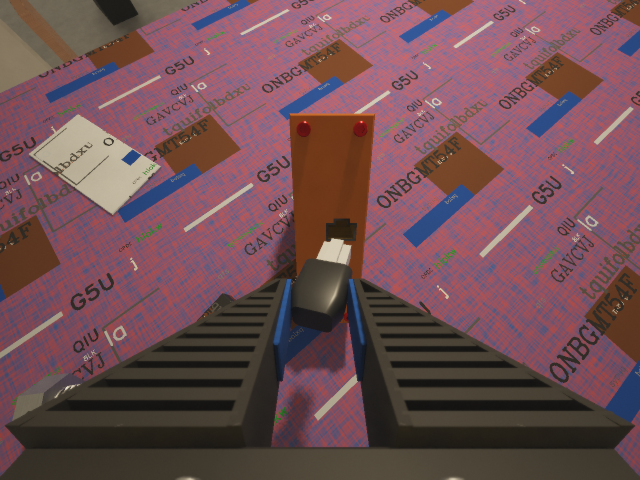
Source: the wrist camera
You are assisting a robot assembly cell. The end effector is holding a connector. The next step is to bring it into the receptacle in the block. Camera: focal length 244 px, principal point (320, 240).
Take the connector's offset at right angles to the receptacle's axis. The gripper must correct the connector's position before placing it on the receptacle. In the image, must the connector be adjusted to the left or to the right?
To the right
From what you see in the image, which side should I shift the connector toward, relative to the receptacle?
The right
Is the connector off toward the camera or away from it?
away
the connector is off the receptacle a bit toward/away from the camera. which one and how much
away, 2.9 mm
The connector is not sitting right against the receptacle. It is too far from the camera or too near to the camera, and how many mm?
Too far from the camera, by 2.9 mm.
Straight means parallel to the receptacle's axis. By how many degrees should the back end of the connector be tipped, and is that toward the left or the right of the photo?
19°, toward the right.
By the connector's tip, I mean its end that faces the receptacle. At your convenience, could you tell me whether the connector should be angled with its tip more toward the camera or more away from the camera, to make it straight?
Away
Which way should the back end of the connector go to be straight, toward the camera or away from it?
Toward the camera, by 10°.
